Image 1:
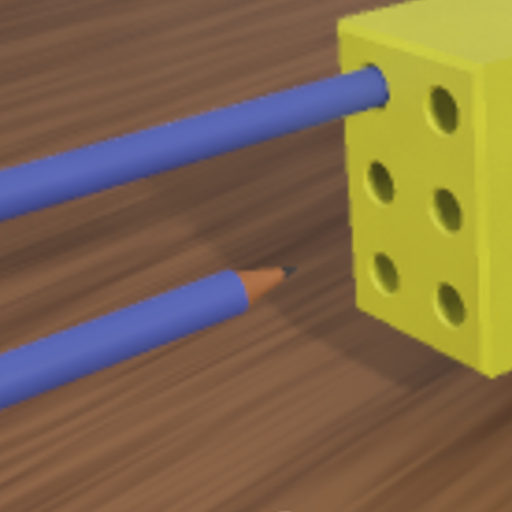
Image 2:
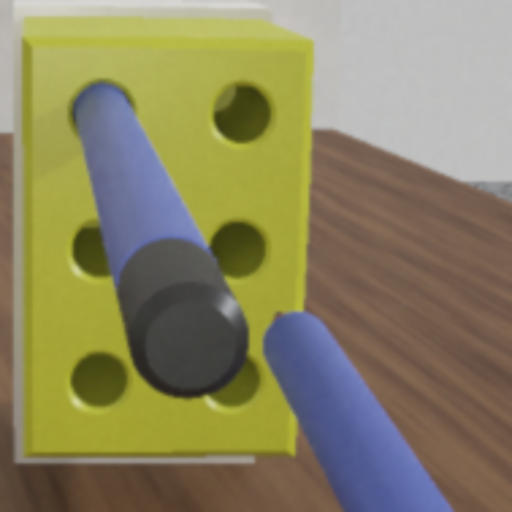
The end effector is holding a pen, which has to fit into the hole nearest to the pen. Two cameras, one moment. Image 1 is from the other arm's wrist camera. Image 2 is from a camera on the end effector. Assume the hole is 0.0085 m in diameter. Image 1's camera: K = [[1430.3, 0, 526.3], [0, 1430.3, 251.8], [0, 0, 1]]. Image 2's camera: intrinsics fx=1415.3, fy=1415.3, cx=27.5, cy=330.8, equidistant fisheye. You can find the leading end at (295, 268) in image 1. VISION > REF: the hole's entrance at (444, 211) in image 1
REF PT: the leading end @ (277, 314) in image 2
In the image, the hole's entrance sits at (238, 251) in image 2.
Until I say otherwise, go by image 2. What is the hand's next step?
It's lined up and straight, so guide it straight in.
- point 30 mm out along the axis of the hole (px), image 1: (315, 260)
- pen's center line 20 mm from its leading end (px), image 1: (195, 306)
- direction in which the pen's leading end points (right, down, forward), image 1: [0.72, -0.31, 0.63]
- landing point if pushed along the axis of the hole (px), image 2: (238, 251)
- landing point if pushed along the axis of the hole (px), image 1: (444, 211)
